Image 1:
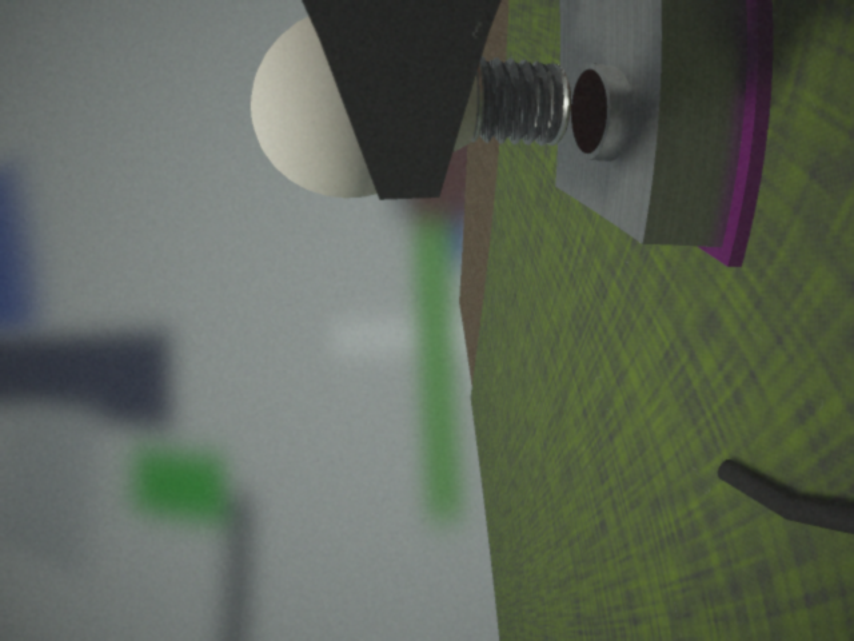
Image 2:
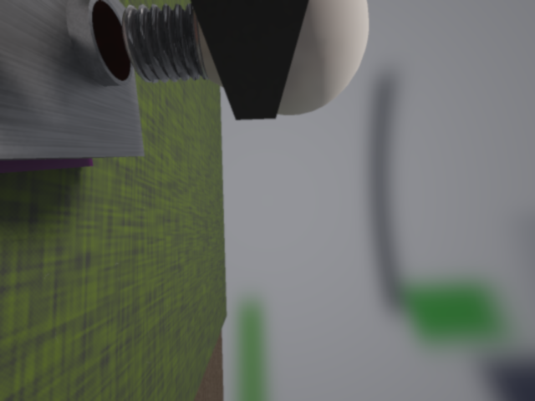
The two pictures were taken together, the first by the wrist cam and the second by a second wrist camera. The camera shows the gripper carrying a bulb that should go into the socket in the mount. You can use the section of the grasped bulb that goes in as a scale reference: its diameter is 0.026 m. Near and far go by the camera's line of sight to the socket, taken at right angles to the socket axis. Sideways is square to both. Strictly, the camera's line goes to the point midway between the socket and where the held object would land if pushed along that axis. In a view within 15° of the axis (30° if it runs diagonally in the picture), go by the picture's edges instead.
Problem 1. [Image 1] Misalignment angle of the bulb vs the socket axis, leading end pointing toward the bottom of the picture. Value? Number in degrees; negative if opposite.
1.0

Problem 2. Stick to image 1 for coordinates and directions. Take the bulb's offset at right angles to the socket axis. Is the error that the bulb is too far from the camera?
Yes

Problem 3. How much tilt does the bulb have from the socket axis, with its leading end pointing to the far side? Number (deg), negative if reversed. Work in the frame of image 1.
0.8

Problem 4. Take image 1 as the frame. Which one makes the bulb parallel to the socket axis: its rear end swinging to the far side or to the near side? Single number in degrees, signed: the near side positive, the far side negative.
-0.8
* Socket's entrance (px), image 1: [587, 111]
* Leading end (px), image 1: [555, 105]
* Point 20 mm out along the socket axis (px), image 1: [523, 105]
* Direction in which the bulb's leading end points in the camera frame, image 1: [1.00, -0.04, 0.05]
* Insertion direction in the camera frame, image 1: [1.00, -0.05, 0.03]
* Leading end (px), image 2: [138, 46]
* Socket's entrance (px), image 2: [113, 43]
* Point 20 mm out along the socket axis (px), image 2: [166, 41]
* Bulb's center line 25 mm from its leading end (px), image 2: [203, 43]
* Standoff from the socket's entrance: 9.6 mm
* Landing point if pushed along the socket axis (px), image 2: [113, 47]
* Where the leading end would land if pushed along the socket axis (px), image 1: [585, 108]

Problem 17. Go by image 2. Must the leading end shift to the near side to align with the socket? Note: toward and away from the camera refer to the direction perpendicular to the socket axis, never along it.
No

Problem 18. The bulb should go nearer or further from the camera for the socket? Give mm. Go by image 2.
Further, 1.5 mm.
